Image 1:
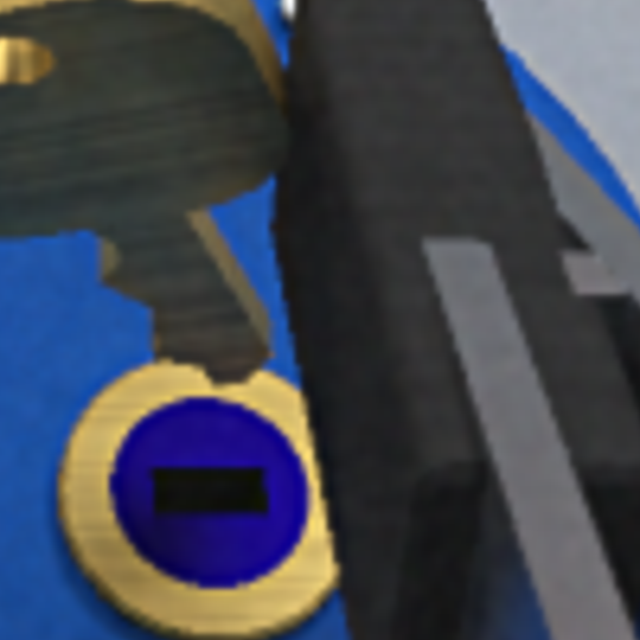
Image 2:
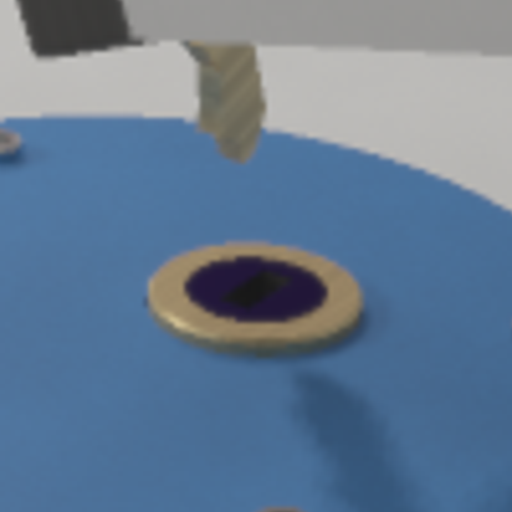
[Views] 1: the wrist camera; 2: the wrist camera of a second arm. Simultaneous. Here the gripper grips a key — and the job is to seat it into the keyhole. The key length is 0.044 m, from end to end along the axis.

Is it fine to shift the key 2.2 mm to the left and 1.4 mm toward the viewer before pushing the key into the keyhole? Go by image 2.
Not yet. That move goes the wrong way. Tilt the key's tail end 10° to the right and 19° away from the viewer, pivoting on its bottom. Move the key 2.2 mm to the right and 1.4 mm toward the viewer. Then slide it straight in.
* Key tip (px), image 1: (228, 364)
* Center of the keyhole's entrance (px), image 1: (209, 490)
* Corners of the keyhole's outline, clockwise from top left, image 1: (150, 466), (264, 466), (269, 514), (154, 514)
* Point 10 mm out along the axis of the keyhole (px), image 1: (227, 424)
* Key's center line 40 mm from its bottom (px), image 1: (8, 26)
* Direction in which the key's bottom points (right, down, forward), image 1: [0.34, 0.56, 0.76]
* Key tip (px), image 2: (237, 152)
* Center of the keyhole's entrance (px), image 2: (256, 289)
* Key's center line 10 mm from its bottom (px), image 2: (220, 67)
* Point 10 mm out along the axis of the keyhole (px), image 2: (261, 187)
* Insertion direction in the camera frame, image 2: [-0.05, 0.91, 0.42]
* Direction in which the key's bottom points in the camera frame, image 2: [0.14, 0.72, 0.68]
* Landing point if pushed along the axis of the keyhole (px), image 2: (231, 281)
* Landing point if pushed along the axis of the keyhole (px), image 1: (207, 451)
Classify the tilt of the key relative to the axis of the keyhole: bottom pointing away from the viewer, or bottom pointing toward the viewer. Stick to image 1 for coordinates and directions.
Away
